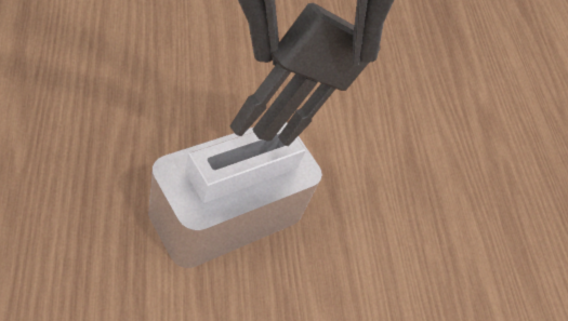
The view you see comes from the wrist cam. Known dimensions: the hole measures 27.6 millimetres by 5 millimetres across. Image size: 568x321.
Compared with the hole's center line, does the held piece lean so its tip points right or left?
Left

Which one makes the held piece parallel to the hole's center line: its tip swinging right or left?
Right

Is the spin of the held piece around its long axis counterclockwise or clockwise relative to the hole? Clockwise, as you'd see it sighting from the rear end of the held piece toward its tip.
Clockwise

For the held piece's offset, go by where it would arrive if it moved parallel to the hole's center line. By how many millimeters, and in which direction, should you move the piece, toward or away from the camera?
1.8 mm away from the camera

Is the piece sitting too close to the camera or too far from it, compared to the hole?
Too close

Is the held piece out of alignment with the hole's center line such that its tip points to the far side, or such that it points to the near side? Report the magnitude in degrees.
Near side, 28°

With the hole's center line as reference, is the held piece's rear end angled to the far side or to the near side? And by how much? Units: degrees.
Far side, 28°

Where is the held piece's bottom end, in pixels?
[260, 136]

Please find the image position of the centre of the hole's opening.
[249, 151]

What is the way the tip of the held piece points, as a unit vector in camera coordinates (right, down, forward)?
[-0.61, 0.69, 0.39]

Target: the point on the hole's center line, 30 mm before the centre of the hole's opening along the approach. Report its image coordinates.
[269, 86]

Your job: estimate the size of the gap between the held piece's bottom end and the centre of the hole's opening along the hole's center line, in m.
0.0107 m

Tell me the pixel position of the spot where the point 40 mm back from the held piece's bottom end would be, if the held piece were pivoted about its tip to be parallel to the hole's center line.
[294, 36]

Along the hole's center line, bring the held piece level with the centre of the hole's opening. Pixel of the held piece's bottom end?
[253, 157]
